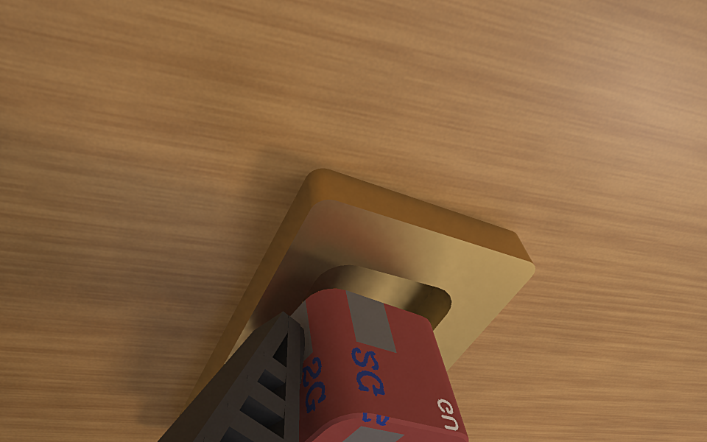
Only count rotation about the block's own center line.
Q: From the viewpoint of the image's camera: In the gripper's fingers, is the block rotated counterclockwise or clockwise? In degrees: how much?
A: Counterclockwise, 14.8°
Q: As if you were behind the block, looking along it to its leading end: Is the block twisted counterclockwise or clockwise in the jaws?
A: Counterclockwise
